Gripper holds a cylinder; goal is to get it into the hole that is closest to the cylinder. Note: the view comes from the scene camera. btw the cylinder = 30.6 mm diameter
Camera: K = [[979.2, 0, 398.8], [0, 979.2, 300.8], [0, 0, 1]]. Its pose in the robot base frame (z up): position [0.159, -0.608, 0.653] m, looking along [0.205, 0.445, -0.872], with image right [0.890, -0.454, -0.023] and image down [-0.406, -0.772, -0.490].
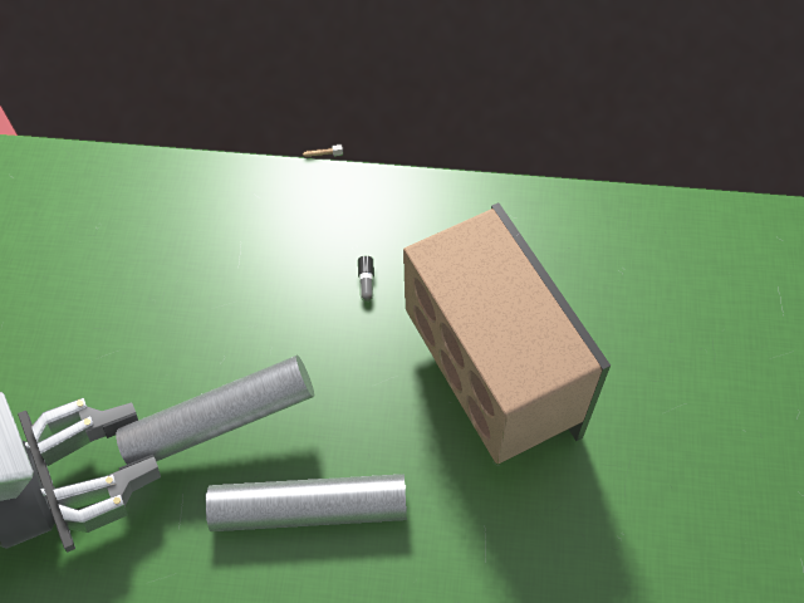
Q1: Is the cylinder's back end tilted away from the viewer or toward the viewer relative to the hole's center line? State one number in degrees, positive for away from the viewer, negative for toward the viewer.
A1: +14

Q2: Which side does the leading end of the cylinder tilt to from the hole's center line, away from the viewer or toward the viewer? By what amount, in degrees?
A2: 14° toward

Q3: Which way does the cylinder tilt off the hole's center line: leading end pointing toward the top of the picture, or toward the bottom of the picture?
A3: down

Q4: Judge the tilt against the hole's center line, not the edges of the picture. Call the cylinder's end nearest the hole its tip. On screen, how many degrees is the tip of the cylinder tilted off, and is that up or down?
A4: 3°, down

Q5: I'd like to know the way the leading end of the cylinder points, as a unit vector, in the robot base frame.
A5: [0.97, -0.14, 0.20]

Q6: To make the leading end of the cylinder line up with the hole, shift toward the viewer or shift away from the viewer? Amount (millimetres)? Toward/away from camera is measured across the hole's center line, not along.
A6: Can't tell exactly from this view: somewhere between 4.0 mm toward and 13.0 mm away. I'd look again from closer, or from another side.

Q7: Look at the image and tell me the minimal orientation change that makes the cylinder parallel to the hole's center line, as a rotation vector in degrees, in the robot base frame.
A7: [0, 12, 8]

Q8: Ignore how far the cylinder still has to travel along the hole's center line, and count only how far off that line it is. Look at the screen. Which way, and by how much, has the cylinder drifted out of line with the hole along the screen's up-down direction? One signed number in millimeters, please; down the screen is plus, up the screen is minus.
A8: -3.8 mm

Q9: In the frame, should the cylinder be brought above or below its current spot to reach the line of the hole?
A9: Below

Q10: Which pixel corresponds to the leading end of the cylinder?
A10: [305, 376]

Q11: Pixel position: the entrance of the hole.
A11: [424, 326]

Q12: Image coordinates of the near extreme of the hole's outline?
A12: [428, 324]

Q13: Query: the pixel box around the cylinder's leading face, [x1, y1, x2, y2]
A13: [296, 354, 314, 397]

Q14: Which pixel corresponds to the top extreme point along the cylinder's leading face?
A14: [296, 355]

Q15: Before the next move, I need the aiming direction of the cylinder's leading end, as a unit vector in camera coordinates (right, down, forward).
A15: [0.92, -0.38, -0.04]

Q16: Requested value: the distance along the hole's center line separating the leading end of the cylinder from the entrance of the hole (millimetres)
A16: 87.9

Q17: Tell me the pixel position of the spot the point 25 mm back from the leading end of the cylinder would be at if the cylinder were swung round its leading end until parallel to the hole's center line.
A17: [271, 391]

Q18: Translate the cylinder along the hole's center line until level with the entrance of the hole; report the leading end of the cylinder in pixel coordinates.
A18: [421, 322]

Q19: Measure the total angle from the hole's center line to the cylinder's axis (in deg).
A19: 14
